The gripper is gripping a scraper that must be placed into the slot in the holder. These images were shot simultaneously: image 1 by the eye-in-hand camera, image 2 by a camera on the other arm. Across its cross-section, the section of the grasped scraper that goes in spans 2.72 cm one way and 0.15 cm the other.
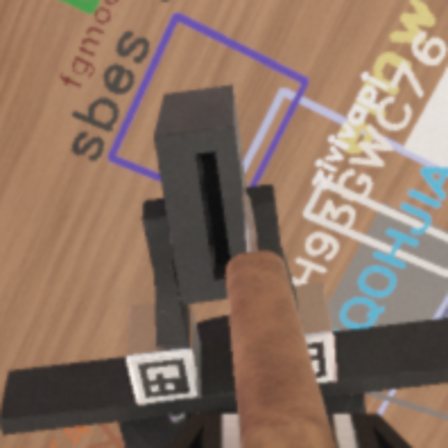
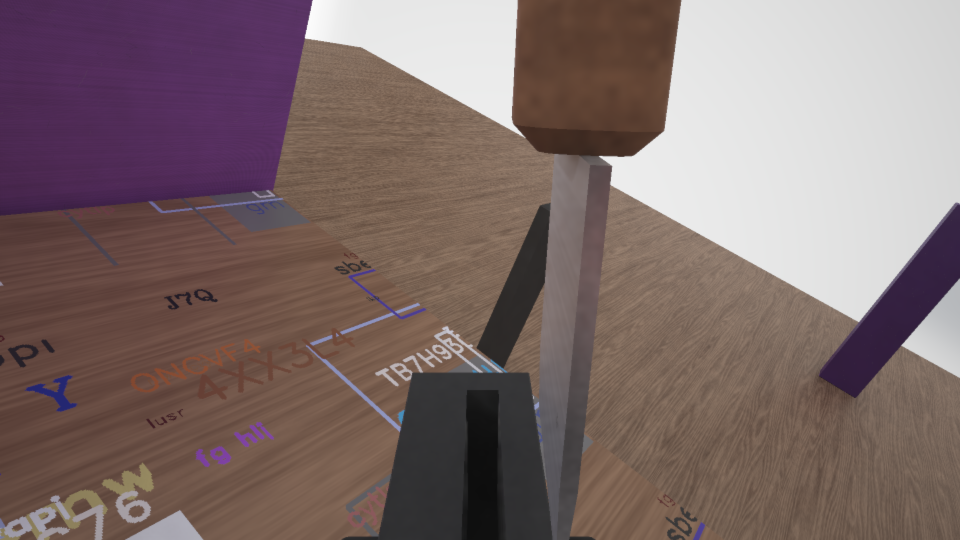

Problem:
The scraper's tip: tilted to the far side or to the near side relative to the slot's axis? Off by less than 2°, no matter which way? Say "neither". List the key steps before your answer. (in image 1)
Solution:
If it were straight, the scraper would be seen about 20° from end-on
It's seen about 16° from end-on
Its rear end leans 20 - 16 = 4° to the near side, so its tip points to the far side
Answer: Far side

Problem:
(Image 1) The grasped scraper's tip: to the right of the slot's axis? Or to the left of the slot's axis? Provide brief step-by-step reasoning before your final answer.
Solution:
Tip at (249, 248), slot at (214, 217)
Gap along the axis ≈ 4.4 mm
Pushed straight in, it lands at (248, 242)
Its miss has a component of 33.8 px right
Scale that way ≈ 4.38 px/mm
Offset = 33.8 / 4.38 = 7.7 mm
Answer: Right

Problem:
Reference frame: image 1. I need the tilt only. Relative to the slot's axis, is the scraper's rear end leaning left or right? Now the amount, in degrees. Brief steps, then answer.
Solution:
Tip at (249, 248)
50 mm back along its center line: (262, 324)
If it were straight, that would be at (254, 342)
The difference has a component of 7.9 px right
At about 5.49 px/mm, that's 7.9 / 5.49 = 1.4 mm
Its rear end leans asin(1.4 / 50) = 2° that way, so its tip points left
Answer: Right, 2°

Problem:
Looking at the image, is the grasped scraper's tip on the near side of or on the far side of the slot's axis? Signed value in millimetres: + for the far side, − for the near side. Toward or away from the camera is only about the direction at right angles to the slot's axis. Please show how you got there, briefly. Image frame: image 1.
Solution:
Image 1: tip at (249, 248), slot at (214, 217)
Image 2: tip at (548, 470), slot at (483, 460)
Let g be the gap along the axis, d the offset away from image 1's camera, and s the offset to the right in image 1
s ≈ 7.7 mm
In image 1 it looks 6.7 mm out along the axis: 0.31 g + 0.95 d - 0.05 s = 6.7
In image 2 it looks -1.0 mm out along the axis: 0.77 g - 0.64 d - 0.07 s = -1.0
Solving: g = 4.4 mm, d = 6.0 mm
Answer: +6.0

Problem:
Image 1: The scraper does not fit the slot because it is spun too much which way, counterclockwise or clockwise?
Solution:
clockwise

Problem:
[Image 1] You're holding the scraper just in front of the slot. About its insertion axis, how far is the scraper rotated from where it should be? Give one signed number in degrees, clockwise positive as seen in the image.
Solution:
+3°
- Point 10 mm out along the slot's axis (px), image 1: (214, 232)
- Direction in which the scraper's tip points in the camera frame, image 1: [-0.03, -0.39, 0.92]
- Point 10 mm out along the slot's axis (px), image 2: (483, 389)
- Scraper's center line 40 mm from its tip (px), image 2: (583, 74)
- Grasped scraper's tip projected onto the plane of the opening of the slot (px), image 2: (547, 502)

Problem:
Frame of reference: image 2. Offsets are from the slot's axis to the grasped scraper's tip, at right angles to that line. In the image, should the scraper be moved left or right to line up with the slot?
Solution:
Left
